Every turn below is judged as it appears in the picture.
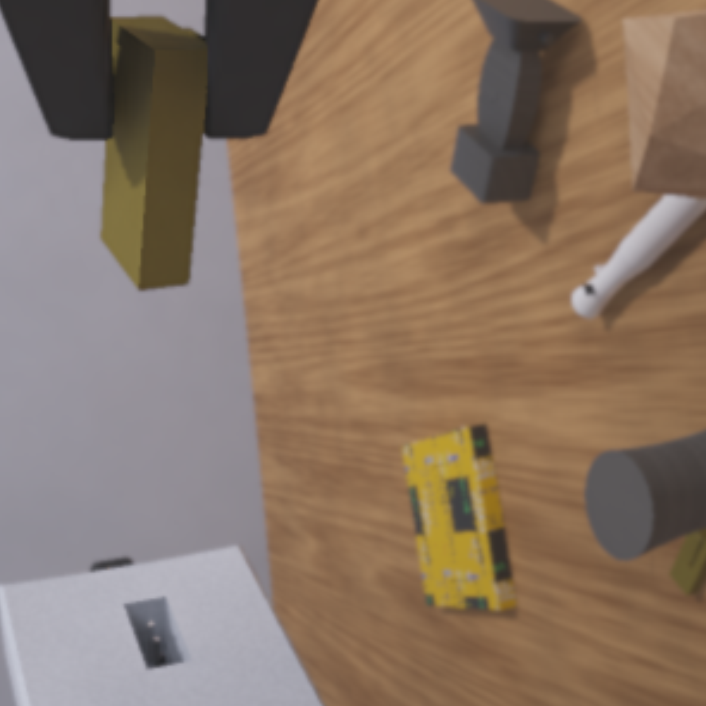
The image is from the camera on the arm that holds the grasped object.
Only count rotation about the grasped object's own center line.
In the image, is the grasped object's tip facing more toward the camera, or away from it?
away
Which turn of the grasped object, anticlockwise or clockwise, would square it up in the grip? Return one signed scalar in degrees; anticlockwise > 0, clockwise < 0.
-21.2
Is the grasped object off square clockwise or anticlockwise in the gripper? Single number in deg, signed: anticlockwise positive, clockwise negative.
21.2
